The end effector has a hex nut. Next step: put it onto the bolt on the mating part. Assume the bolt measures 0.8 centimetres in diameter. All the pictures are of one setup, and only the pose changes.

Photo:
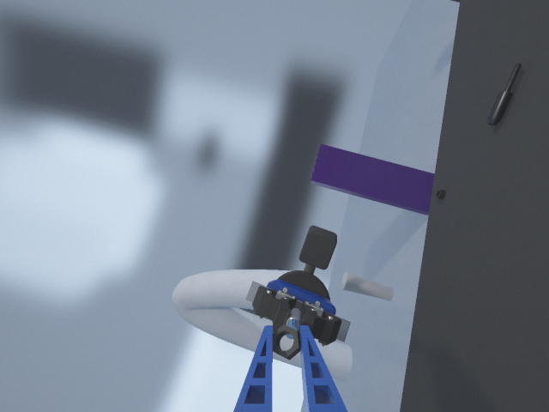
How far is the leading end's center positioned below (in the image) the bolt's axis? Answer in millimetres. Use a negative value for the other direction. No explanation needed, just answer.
-0.3

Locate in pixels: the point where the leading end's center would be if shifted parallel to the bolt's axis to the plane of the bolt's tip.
(291, 331)

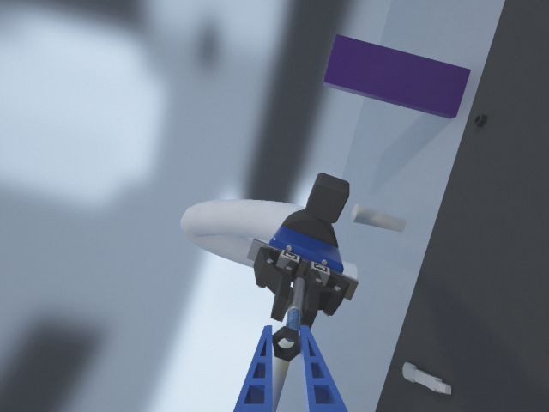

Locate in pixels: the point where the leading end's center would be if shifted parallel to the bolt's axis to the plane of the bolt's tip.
(286, 335)

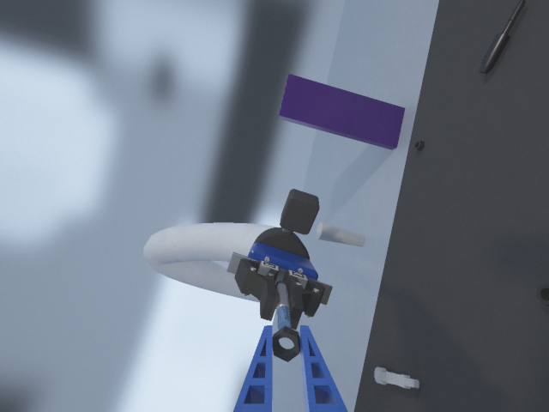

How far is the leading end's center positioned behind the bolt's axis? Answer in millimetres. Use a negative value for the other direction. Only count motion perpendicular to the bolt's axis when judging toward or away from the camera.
-1.0

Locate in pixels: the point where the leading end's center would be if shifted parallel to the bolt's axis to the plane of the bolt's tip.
(285, 325)

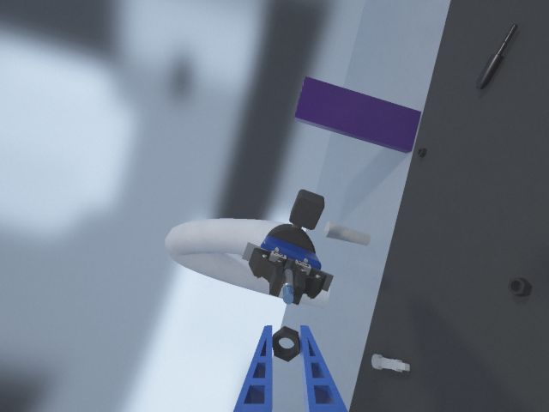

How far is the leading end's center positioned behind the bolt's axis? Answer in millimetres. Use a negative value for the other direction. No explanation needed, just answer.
1.0

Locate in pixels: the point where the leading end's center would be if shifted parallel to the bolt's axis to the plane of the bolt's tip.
(287, 300)

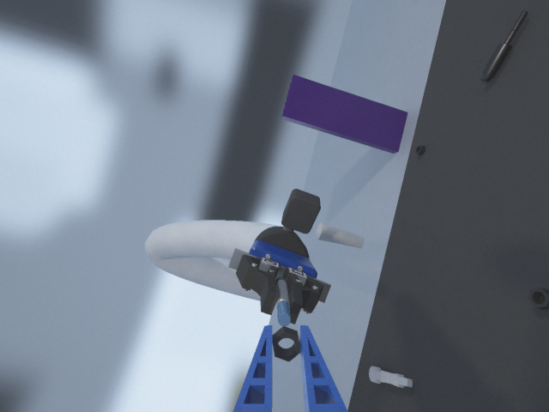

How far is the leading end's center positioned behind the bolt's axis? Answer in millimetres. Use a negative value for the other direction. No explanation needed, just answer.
0.0

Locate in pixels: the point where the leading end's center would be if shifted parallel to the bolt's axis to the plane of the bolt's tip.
(284, 320)

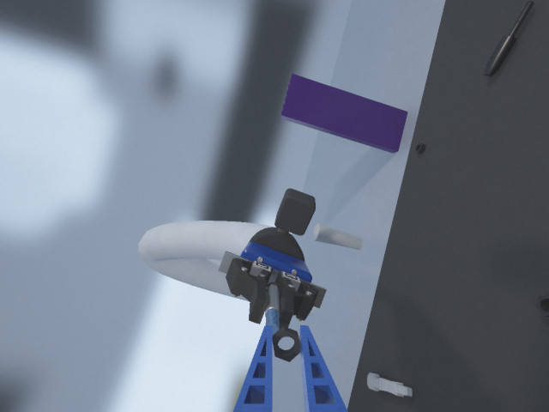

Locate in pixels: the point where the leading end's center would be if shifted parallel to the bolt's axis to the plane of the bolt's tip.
(285, 331)

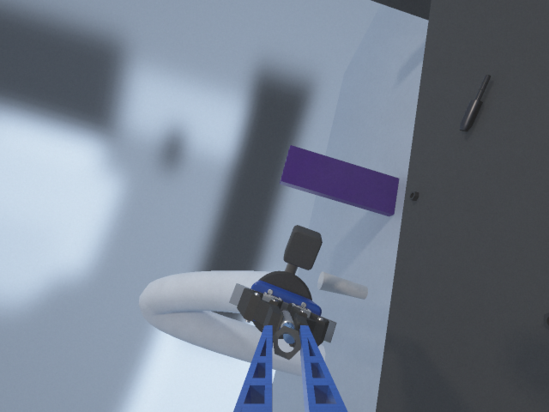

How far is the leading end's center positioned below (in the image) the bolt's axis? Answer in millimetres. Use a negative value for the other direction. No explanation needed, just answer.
-0.9

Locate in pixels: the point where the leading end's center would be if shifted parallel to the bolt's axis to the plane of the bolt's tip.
(284, 334)

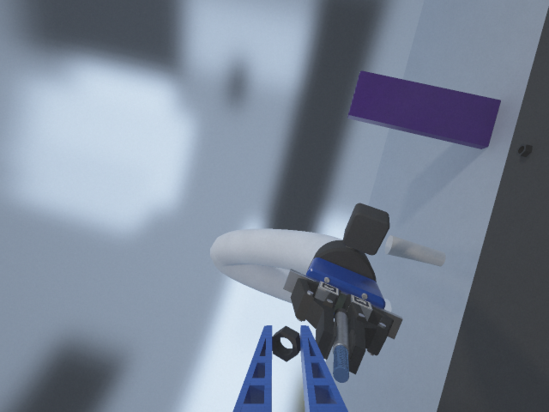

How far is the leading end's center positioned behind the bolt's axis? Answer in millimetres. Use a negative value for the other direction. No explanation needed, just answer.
-10.3

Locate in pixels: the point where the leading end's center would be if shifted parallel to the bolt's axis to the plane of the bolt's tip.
(288, 339)
